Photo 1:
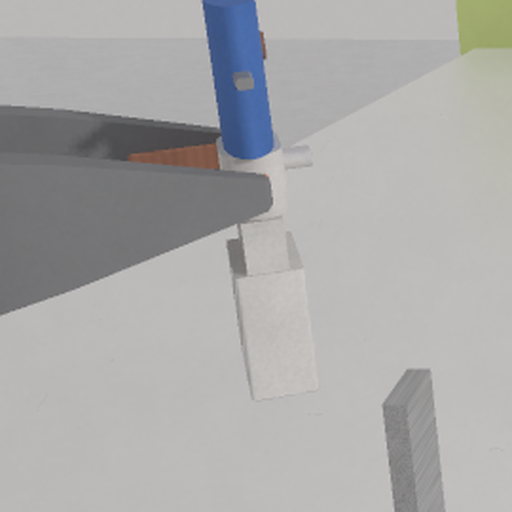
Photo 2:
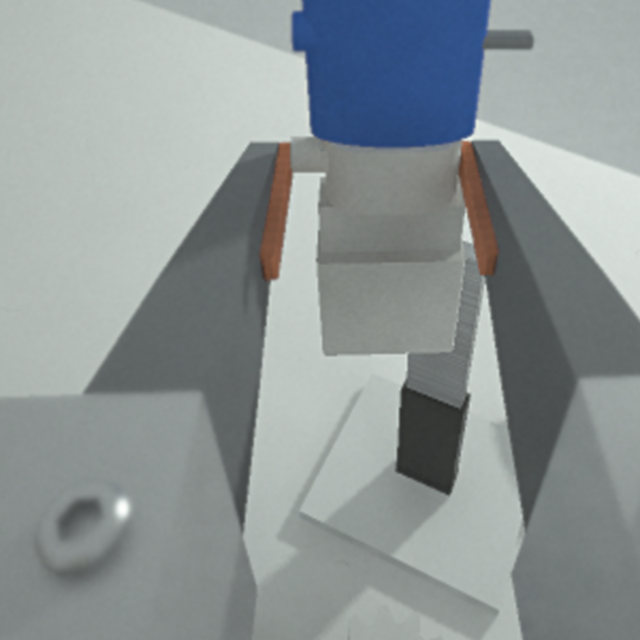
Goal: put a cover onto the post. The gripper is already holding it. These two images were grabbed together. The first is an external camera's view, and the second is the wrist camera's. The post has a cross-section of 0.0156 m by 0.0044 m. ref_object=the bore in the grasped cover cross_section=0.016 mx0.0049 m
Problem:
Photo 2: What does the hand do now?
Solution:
Twist the cover 26° clockwise, as seen from its top. Move the cover 12 mm right and 23 mm away from the camera. Then push it straight on.

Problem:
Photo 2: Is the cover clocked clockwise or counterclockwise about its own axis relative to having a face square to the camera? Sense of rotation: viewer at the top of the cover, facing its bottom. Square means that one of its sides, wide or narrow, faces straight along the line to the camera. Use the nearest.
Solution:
counterclockwise

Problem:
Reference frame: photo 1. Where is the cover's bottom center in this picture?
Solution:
(280, 372)

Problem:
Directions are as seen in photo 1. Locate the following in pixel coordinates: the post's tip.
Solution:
(406, 386)

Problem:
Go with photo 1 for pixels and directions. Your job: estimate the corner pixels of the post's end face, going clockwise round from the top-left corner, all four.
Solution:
(407, 368), (430, 368), (406, 404), (382, 404)

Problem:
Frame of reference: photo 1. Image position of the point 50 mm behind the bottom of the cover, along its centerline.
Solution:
(243, 109)

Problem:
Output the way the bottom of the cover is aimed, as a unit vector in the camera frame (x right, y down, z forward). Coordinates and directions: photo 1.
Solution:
[0.06, 0.94, 0.32]

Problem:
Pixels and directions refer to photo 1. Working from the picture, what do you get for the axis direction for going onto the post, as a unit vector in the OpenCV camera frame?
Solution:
[0.06, 0.94, 0.32]

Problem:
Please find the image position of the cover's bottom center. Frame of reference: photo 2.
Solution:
(387, 327)

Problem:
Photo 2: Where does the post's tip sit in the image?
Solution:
(452, 245)

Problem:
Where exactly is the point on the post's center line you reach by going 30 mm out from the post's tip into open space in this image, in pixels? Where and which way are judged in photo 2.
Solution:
(466, 129)

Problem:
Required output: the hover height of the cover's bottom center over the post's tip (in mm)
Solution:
0 mm

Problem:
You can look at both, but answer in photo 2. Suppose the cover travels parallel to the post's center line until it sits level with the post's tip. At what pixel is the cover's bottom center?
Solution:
(387, 328)

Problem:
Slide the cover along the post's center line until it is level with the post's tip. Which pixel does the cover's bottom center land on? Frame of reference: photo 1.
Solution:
(280, 375)

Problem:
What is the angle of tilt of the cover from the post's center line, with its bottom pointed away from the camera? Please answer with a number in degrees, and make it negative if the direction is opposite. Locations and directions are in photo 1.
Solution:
0
